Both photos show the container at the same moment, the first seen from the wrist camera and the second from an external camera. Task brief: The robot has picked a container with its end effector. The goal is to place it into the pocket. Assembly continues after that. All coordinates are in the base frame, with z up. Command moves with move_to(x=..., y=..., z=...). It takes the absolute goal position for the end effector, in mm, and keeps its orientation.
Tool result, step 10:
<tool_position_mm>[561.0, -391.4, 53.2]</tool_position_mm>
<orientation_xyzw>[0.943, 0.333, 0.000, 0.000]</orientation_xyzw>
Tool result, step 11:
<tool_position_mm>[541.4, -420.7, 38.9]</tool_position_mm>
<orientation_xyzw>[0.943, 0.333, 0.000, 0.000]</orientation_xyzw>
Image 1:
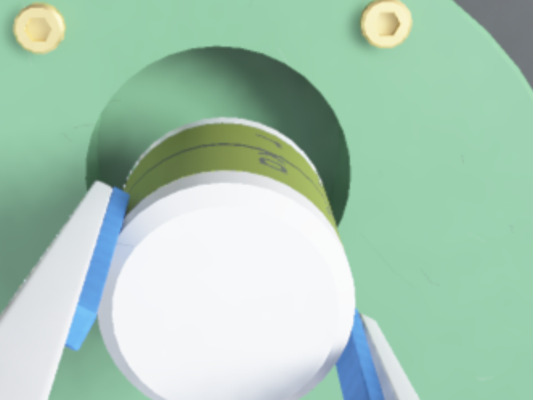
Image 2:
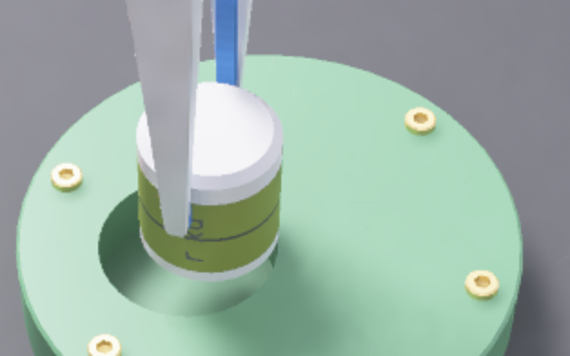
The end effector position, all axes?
[541.4, -420.7, 38.9]
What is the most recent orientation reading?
[0.943, 0.333, 0.000, 0.000]
